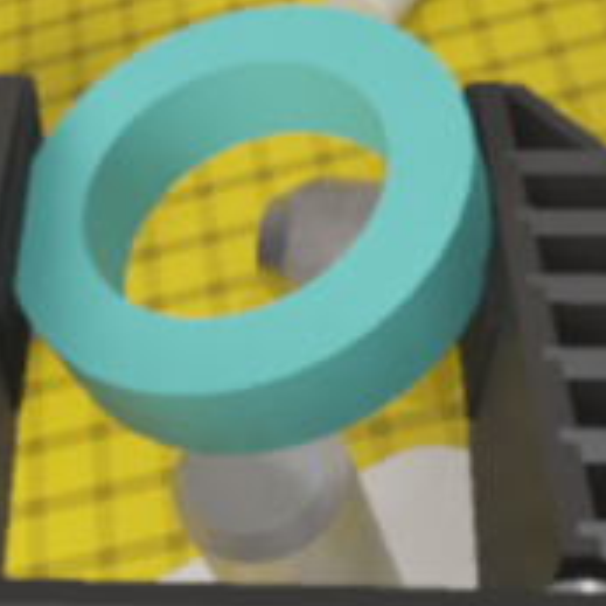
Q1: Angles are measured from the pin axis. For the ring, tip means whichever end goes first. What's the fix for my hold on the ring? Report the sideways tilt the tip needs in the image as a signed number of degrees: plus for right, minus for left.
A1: -3°
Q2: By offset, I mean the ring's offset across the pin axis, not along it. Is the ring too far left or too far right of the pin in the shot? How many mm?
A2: Right, 9 mm
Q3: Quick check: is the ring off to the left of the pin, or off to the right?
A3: It's off to the right.
